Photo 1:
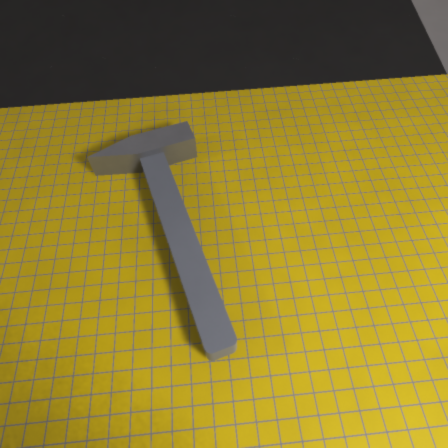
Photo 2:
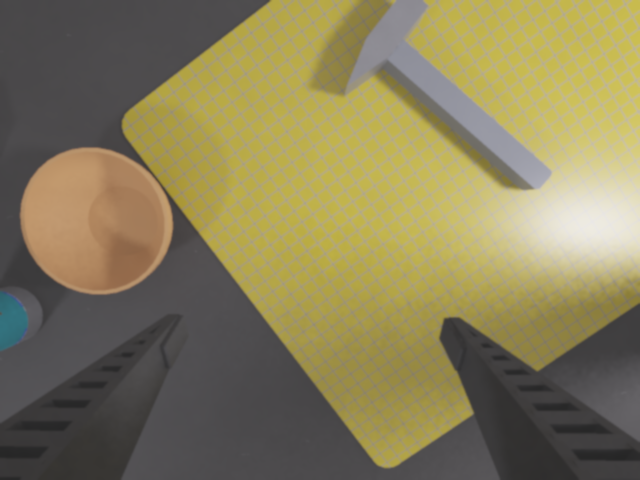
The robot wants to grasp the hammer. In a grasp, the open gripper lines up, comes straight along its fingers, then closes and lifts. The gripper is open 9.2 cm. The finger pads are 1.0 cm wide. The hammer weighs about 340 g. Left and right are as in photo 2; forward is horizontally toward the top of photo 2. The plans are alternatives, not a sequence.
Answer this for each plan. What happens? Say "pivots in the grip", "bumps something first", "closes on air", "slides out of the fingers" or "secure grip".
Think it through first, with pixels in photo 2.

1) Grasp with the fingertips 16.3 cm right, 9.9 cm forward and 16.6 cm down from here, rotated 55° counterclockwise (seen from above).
Open fingertips: (468, 189) and (532, 102)
Their height above the table: 1.4 cm
Way in: clear.
The fingers overlap it by 0.6 cm from their tips.
Width at the pads: 2.1 cm
Once gripped, the pads press on it about 5° from head-on.
Weight: about 340 g
Center of mass: (395, 50)
That's more twist than the pads can resist.
Answer: pivots in the grip

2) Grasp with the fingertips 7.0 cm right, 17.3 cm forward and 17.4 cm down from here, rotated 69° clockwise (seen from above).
Open fingertips: (377, 9) and (411, 112)
Their height above the table: 0.6 cm
Way in: clear.
The fingers overlap it by 2.0 cm from their tips.
Width at the pads: 4.2 cm
Once gripped, the pads press on it about 10° from head-on.
Weight: about 340 g
Center of mass: (395, 50)
The pads can hold that.
Answer: secure grip

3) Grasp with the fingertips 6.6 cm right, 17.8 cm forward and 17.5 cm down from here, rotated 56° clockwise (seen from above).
Open fingertips: (362, 9) and (416, 102)
Their height above the table: 0.5 cm
Way in: clear.
The fingers overlap it by 2.1 cm from their tips.
Width at the pads: 5.4 cm
Once gripped, the pads press on it about 15° from head-on.
Weight: about 340 g
Center of mass: (395, 50)
The pads can hold that.
Answer: secure grip
